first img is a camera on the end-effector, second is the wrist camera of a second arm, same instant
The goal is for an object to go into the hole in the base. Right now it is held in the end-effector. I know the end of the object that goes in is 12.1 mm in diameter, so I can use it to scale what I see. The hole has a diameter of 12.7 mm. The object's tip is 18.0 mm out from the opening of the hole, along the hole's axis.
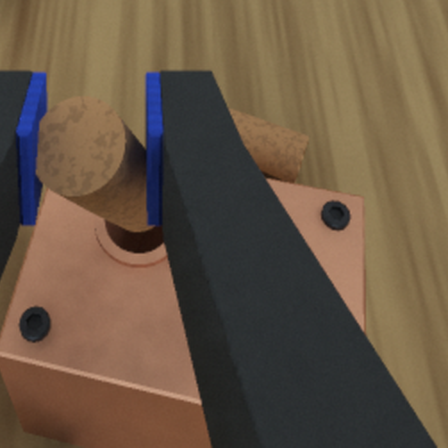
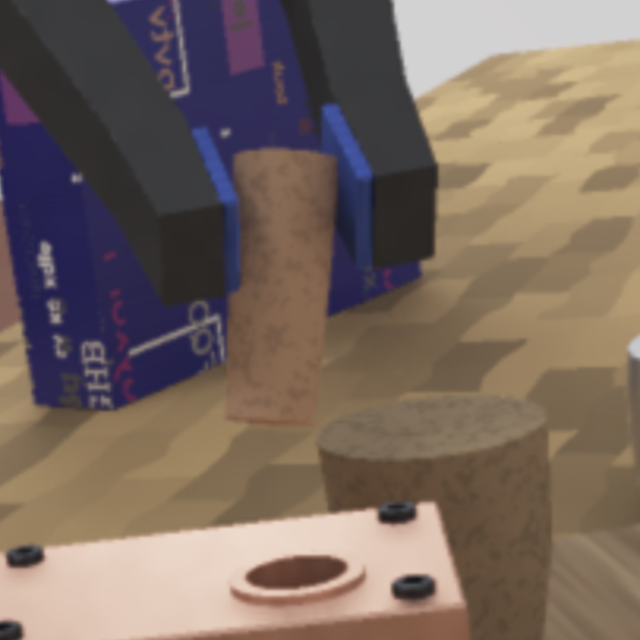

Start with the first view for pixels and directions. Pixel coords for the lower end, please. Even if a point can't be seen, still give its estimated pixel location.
(138, 196)
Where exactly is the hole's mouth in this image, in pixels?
(139, 219)
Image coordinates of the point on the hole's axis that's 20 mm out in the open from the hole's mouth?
(138, 163)
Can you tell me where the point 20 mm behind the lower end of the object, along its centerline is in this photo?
(104, 167)
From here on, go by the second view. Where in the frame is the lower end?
(269, 422)
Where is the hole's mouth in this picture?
(296, 572)
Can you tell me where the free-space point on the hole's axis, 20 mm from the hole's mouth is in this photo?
(276, 414)
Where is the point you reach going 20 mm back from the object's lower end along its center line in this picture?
(280, 258)
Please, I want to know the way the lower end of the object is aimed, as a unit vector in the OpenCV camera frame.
[-0.06, 1.00, 0.00]
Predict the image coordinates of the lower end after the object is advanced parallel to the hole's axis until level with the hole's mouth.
(287, 560)
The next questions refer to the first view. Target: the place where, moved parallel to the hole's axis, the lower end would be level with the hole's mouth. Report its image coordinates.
(139, 245)
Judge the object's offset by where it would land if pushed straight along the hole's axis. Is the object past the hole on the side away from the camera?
No
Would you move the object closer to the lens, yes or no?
No
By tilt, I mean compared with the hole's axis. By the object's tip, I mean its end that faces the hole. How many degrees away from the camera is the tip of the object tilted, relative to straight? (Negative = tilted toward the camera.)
15°
